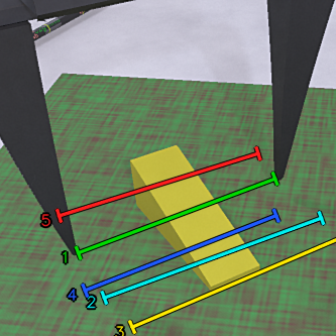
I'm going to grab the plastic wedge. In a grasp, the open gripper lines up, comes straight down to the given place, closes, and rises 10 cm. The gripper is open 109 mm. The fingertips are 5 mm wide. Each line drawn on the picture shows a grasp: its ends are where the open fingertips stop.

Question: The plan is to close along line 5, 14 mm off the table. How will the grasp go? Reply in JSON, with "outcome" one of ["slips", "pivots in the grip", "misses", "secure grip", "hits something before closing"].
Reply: {"outcome": "secure grip"}
